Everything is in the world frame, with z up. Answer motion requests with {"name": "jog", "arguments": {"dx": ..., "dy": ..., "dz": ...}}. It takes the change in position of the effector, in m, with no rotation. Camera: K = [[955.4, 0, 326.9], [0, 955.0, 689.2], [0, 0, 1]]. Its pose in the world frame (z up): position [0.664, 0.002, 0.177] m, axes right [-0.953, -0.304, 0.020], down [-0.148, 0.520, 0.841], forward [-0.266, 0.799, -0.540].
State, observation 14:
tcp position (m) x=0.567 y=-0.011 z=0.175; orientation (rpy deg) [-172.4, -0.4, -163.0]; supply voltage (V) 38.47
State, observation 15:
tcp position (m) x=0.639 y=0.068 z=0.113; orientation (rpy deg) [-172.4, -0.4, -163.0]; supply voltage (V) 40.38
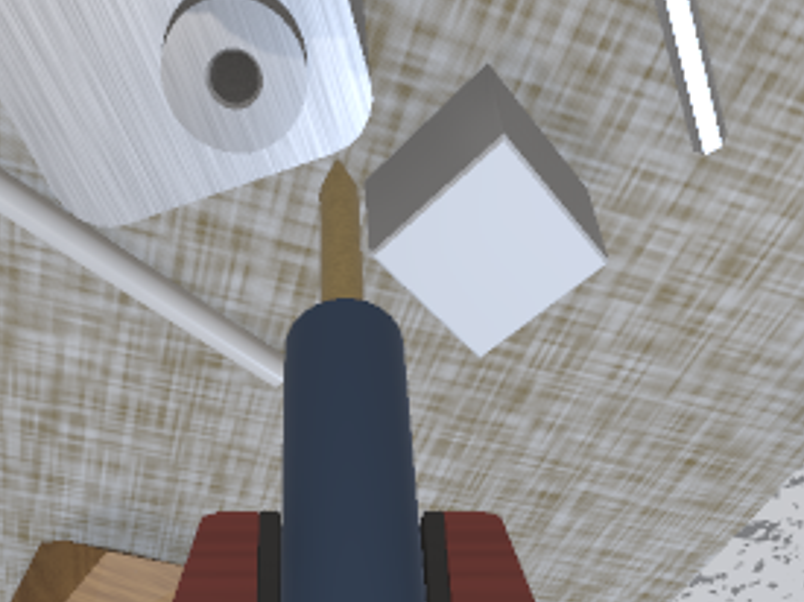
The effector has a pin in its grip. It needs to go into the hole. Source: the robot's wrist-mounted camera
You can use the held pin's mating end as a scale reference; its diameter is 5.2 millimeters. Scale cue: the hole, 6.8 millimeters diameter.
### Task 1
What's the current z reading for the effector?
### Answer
0.113 m

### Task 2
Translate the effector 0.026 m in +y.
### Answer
{"name": "jog", "arguments": {"dx": 0.000, "dy": 0.026, "dz": 0.000}}

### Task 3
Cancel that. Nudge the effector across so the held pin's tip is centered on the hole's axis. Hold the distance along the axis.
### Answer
{"name": "jog", "arguments": {"dx": 0.015, "dy": 0.000, "dz": 0.000}}

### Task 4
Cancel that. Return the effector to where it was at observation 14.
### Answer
{"name": "jog", "arguments": {"dx": -0.072, "dy": -0.079, "dz": 0.062}}
